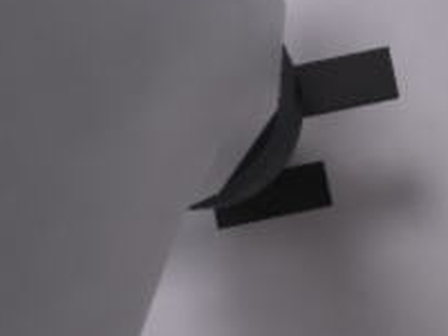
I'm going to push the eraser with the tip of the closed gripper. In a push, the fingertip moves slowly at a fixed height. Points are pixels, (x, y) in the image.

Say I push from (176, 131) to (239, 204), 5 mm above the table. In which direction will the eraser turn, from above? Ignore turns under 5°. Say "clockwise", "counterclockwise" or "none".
counterclockwise
